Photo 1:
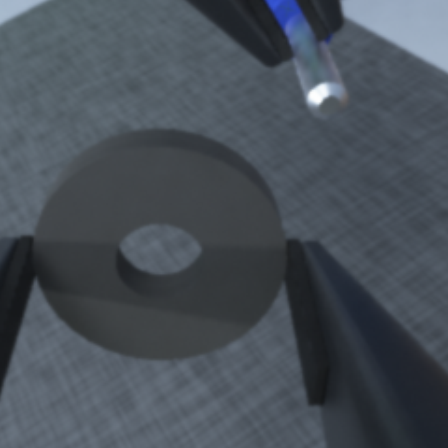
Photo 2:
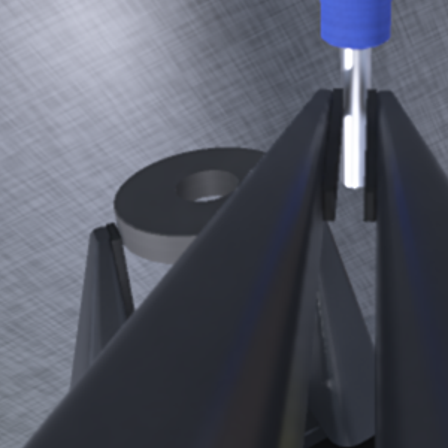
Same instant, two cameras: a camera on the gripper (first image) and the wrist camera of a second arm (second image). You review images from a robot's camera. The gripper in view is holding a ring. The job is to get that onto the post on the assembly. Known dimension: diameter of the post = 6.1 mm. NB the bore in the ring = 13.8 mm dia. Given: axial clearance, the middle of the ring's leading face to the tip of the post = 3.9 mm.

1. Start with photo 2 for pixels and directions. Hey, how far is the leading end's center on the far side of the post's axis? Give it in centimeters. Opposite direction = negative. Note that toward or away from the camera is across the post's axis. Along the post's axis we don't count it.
1.0

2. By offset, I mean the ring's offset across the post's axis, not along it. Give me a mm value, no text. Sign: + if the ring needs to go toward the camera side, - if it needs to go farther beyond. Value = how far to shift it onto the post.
10

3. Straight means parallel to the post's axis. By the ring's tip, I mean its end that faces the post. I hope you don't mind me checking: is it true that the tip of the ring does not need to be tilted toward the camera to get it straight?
No

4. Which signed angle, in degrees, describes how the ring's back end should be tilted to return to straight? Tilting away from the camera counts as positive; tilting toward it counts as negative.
+4°

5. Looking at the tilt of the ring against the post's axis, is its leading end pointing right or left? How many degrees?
Left, 1°
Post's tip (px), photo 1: (329, 105)
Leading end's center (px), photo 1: (161, 239)
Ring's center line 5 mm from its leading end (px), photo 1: (160, 256)
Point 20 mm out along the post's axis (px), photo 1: (354, 173)
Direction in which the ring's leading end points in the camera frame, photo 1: [0.00, -0.51, 0.86]
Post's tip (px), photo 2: (354, 184)
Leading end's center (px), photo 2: (206, 185)
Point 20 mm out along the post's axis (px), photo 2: (354, 258)
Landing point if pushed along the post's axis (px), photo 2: (205, 169)
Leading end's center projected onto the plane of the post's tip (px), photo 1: (161, 225)

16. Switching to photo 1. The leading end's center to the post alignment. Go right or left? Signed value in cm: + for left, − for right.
-2.9

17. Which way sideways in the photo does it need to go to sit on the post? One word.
right
